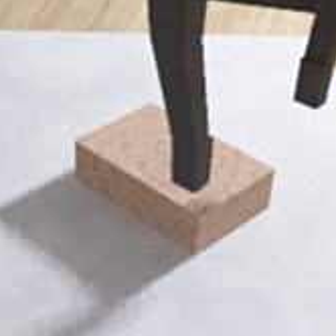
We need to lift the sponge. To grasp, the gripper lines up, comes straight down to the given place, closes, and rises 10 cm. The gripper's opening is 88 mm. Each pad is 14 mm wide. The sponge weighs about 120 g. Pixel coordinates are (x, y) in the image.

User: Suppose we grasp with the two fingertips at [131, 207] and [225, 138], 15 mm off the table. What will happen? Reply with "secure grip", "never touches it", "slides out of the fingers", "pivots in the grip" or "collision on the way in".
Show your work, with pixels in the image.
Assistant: Way in: clear.
The fingers overlap it by 11 mm from their tips.
Width at the pads: 62 mm
Once gripped, the pads press on it about 5° from head-on.
Weight: about 120 g
Center of mass: [171, 174], 4 mm horizontally from the middle of where it's gripped
The pads can hold that.
Answer: secure grip
